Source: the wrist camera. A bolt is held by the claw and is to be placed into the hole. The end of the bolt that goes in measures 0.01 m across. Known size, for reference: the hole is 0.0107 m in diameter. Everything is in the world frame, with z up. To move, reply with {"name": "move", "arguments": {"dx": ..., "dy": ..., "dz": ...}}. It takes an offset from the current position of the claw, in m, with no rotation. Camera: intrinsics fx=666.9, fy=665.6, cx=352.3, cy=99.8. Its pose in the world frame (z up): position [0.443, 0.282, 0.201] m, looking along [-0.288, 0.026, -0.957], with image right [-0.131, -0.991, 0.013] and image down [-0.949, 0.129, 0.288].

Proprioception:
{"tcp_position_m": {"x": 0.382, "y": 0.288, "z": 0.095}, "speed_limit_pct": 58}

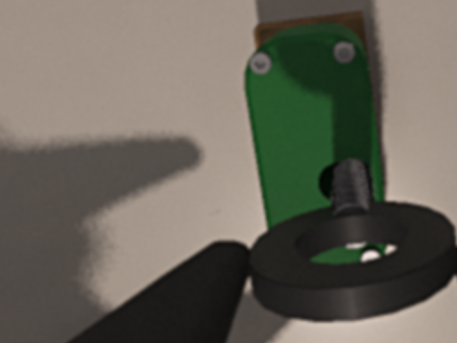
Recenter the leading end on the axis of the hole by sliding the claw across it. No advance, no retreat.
{"name": "move", "arguments": {"dx": -0.001, "dy": 0.004, "dz": 0.000}}

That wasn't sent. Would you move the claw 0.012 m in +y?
{"name": "move", "arguments": {"dx": 0.000, "dy": 0.012, "dz": 0.000}}
